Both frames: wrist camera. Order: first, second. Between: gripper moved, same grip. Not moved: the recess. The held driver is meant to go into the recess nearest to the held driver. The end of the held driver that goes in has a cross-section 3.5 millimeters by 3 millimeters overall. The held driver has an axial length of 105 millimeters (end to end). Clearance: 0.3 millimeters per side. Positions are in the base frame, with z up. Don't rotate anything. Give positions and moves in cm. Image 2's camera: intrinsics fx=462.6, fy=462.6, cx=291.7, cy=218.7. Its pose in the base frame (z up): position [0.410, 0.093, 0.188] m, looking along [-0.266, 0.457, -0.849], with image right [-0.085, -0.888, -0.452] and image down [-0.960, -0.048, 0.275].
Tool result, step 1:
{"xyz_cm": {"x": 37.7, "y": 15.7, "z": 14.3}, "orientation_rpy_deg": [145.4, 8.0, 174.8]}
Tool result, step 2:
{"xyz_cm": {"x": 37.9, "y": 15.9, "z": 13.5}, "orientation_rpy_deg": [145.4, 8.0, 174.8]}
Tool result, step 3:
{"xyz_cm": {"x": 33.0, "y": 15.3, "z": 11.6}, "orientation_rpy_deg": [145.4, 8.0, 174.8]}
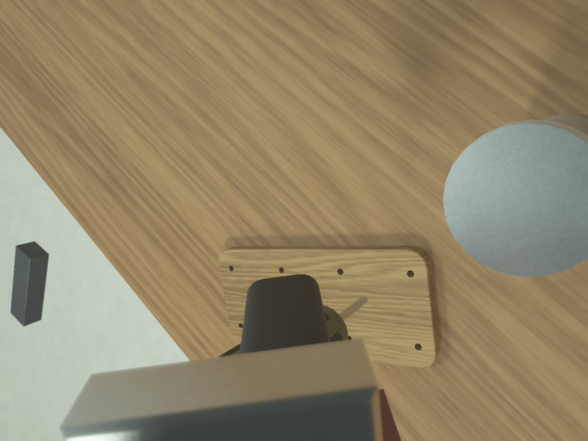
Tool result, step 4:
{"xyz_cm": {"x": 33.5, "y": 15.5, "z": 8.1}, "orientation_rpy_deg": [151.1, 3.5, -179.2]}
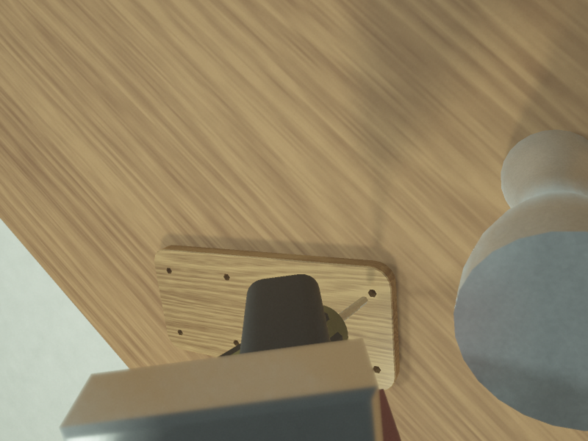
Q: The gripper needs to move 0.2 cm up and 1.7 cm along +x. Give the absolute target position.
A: {"x": 35.2, "y": 15.5, "z": 8.3}
